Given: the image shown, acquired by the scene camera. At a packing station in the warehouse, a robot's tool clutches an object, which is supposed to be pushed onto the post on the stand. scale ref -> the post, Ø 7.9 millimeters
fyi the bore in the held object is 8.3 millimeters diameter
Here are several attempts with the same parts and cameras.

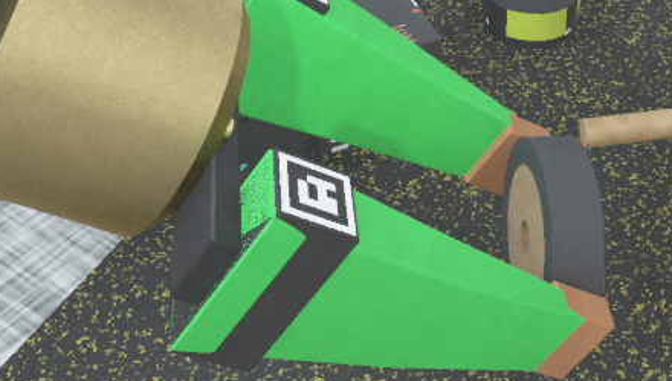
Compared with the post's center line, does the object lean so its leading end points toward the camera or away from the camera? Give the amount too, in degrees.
away, 5°
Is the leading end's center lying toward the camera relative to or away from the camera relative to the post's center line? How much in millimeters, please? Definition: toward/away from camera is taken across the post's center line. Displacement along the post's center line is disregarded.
toward, 17.1 mm
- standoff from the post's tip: 9.2 mm

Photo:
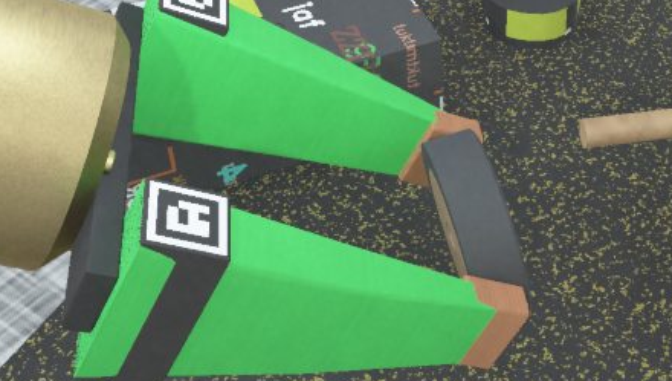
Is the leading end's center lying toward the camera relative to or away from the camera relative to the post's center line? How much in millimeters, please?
toward, 10.4 mm
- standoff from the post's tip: 26.7 mm

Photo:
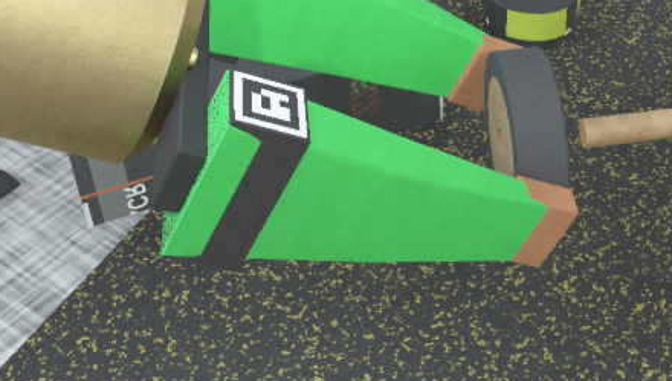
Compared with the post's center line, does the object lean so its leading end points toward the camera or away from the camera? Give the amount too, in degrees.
0°
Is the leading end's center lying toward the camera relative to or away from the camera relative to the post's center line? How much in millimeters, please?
0.0 mm
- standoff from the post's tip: 9.5 mm
